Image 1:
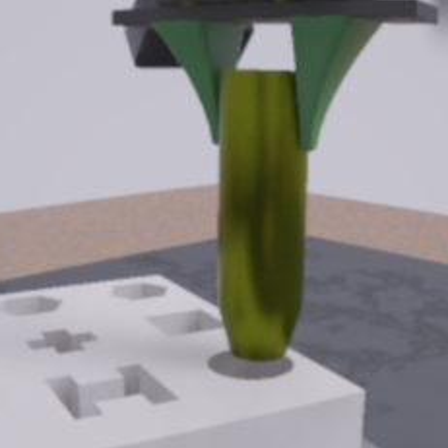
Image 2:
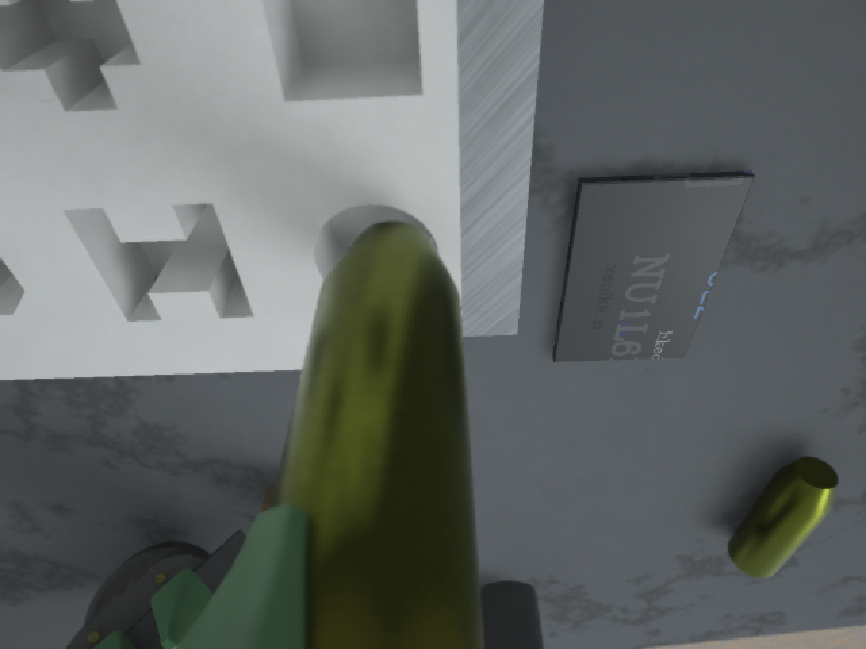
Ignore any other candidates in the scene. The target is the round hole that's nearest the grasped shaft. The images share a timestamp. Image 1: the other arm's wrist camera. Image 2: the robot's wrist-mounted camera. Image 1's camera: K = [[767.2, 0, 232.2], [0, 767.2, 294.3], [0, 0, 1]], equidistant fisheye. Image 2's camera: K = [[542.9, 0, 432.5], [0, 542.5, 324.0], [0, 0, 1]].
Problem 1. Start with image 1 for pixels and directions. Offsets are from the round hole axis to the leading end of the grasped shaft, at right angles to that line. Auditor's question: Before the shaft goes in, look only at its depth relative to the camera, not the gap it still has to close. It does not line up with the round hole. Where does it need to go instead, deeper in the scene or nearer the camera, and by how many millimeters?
Nearer the camera, 4.7 mm

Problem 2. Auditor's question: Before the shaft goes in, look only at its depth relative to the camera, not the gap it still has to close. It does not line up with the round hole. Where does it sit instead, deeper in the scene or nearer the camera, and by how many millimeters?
Deeper in the scene, 4.7 mm

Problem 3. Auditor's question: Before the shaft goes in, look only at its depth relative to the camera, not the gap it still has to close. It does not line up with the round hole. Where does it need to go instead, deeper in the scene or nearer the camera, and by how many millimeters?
Nearer the camera, 4.7 mm

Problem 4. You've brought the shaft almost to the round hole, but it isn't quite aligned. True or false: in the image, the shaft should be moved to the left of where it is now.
True
